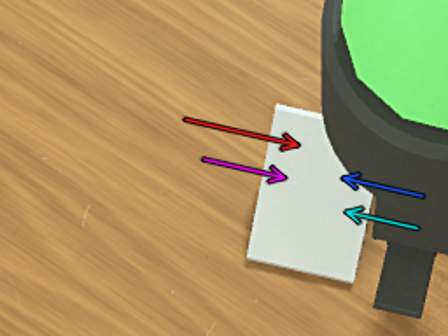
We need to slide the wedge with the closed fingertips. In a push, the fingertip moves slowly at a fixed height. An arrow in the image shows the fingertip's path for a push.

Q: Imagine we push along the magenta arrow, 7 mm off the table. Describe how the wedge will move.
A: It slides along with almost no turn.
